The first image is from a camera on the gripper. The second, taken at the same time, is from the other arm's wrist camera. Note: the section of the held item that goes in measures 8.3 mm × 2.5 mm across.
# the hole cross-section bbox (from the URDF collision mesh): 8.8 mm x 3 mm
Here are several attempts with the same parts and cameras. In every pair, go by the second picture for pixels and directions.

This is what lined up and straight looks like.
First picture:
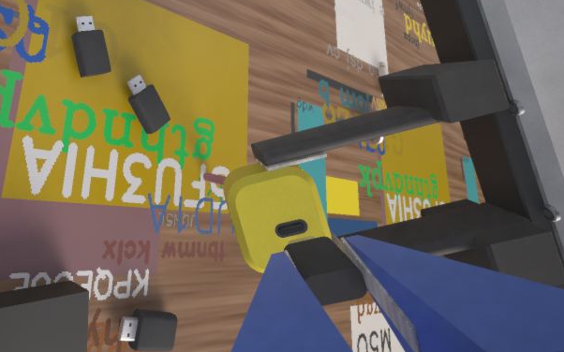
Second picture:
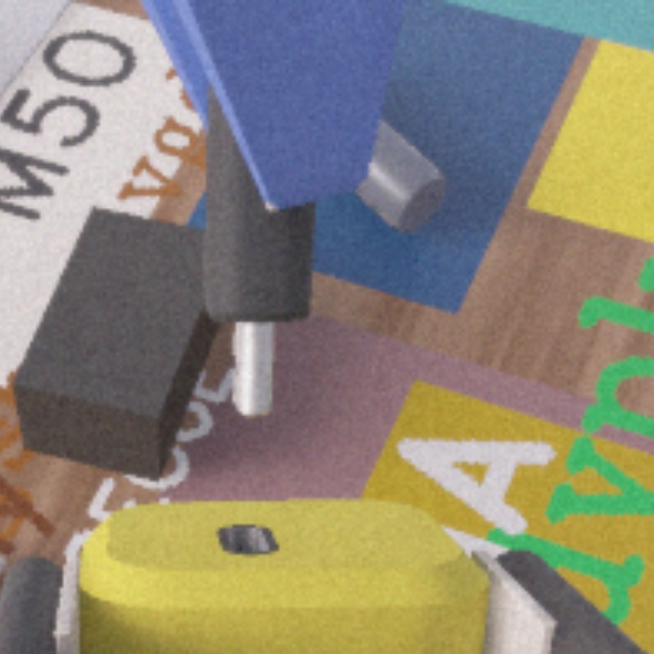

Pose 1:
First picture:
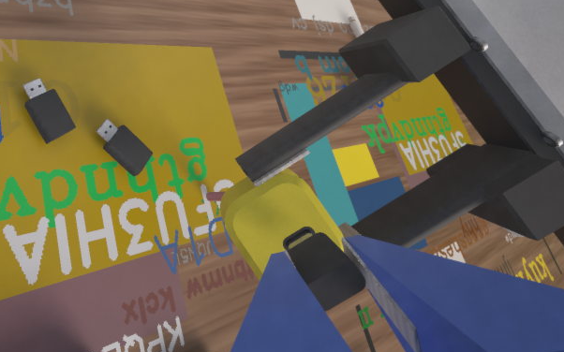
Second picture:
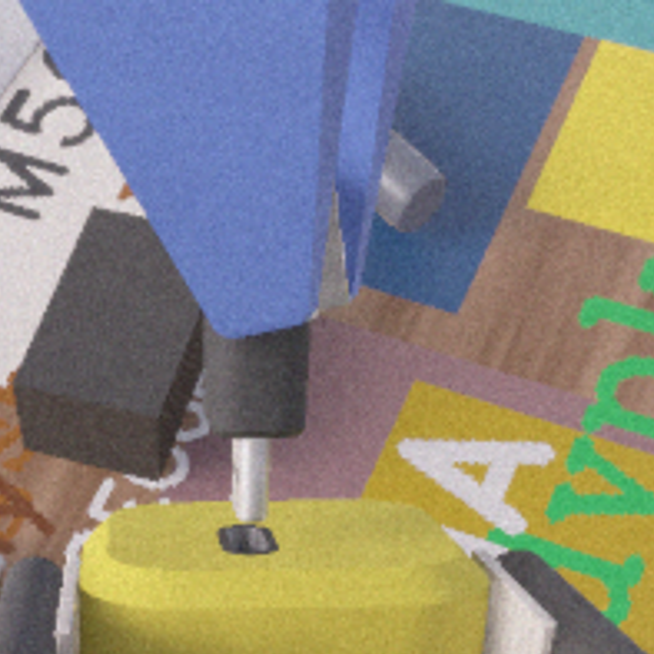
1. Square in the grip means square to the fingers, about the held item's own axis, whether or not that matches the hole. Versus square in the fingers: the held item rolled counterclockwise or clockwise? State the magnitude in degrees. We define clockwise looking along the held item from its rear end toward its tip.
18° counterclockwise
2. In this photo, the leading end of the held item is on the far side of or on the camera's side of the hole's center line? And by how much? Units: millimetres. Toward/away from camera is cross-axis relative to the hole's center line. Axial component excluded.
0.1 mm to the far side
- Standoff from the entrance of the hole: 2.3 mm

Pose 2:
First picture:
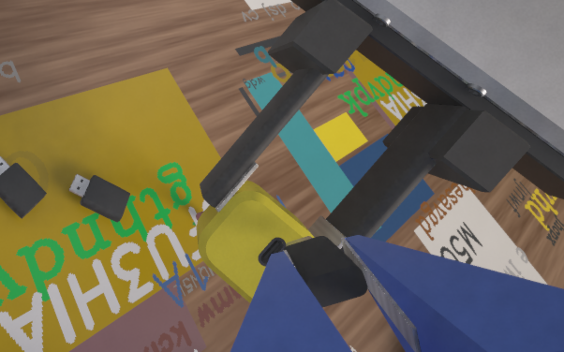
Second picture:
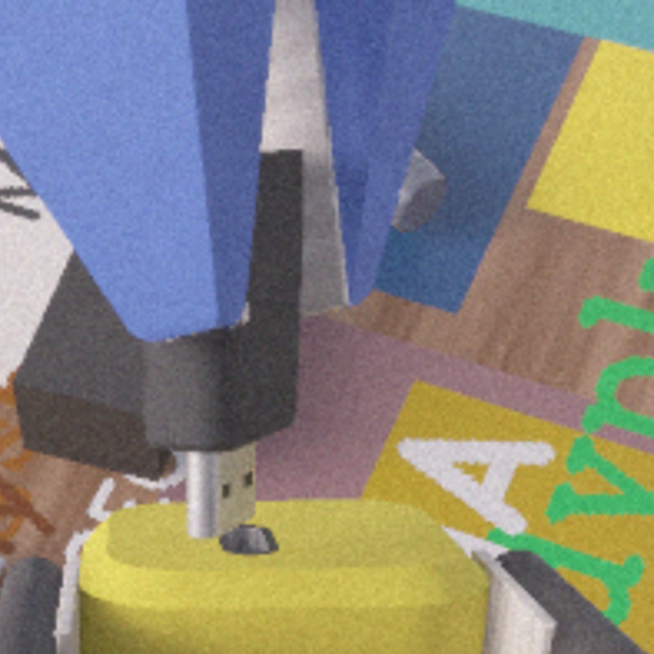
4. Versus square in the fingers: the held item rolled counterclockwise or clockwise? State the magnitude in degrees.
4° counterclockwise
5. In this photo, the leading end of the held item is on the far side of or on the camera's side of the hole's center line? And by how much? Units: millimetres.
8.2 mm to the camera's side
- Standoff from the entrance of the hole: 3.0 mm

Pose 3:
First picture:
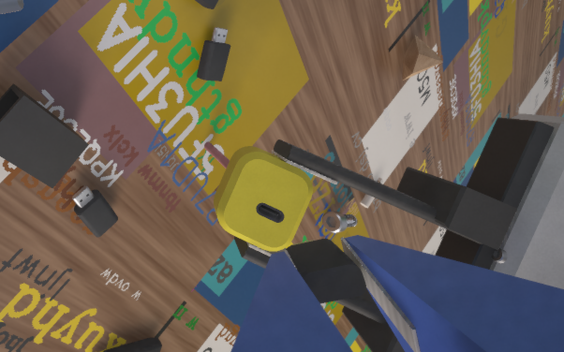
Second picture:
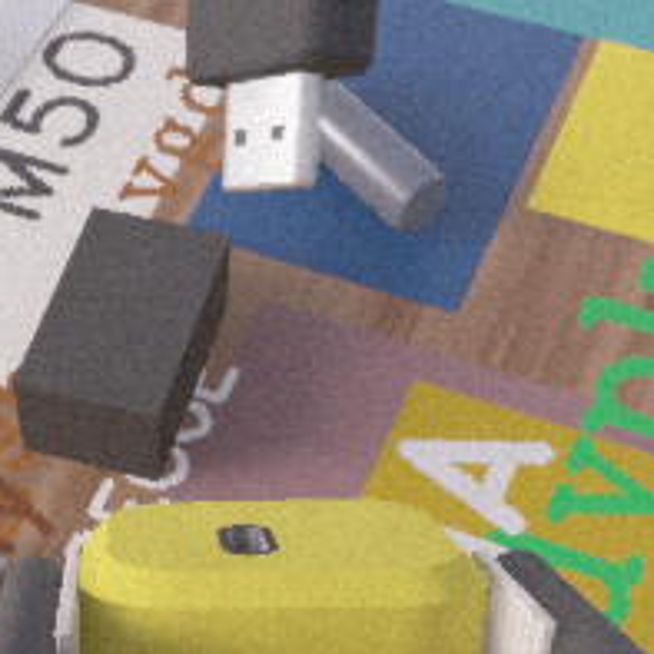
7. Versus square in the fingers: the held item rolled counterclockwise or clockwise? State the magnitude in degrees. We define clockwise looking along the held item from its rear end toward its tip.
0°
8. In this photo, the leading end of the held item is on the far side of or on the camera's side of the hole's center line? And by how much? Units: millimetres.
3.8 mm to the camera's side
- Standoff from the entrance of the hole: 26.4 mm

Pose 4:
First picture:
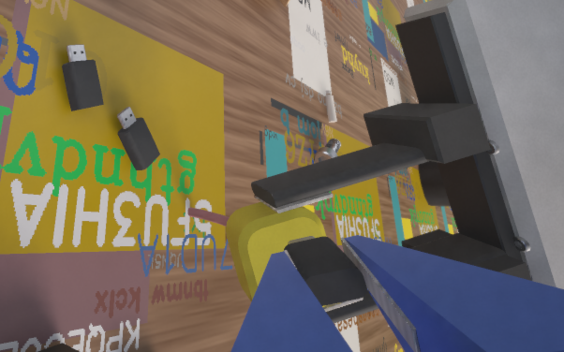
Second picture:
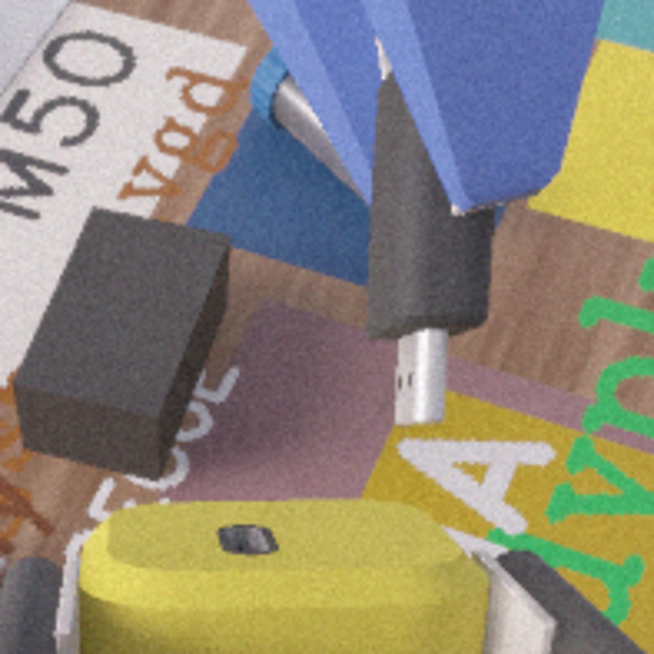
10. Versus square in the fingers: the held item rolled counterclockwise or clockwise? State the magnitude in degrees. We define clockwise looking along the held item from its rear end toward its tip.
0°
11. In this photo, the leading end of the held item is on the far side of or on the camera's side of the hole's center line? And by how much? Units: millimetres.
3.0 mm to the far side
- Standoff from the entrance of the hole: 9.0 mm

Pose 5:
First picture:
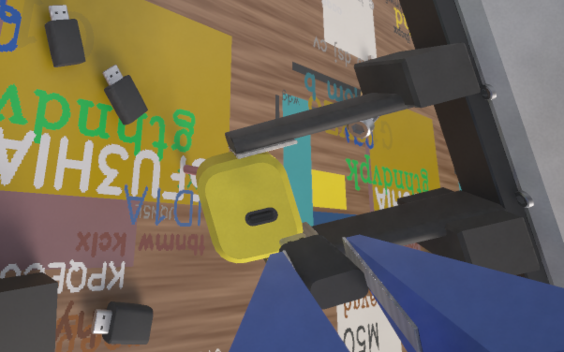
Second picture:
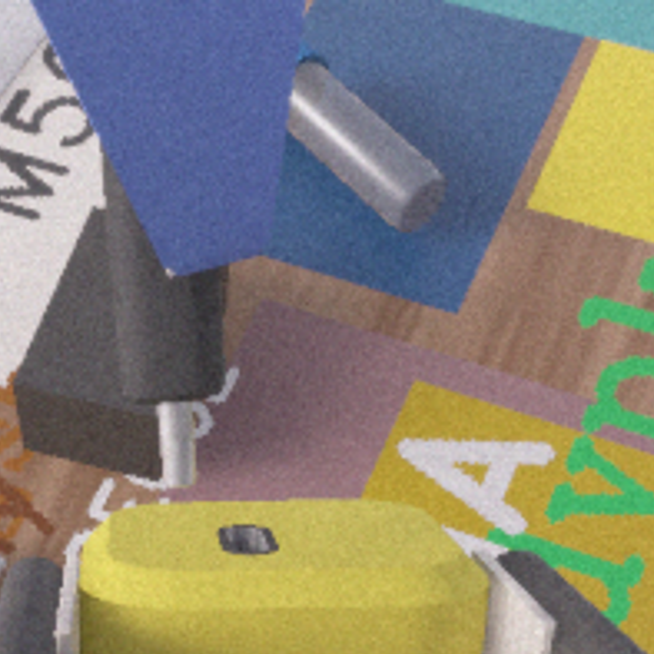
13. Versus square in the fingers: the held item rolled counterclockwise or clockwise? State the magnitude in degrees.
0°
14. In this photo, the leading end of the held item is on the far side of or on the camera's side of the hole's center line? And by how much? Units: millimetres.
6.5 mm to the camera's side
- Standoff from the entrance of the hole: 6.9 mm
